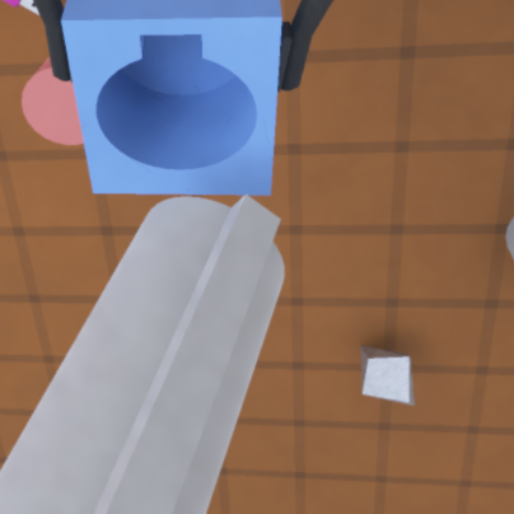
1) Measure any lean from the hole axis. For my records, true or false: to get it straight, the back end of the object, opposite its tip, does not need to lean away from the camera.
False
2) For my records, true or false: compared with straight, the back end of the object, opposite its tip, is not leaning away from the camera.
True
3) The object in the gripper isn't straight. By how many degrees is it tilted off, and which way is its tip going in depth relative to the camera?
5°, tip away from the camera
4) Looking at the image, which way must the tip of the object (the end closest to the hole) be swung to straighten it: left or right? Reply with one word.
left
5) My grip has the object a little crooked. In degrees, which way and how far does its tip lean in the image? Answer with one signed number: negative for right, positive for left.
-20°
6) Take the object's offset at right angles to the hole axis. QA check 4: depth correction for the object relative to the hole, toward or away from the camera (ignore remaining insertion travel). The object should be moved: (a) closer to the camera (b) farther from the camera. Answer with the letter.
a
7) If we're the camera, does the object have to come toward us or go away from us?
toward us
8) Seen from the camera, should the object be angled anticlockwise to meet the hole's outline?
Yes
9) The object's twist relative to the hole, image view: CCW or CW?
CW
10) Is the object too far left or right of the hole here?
right
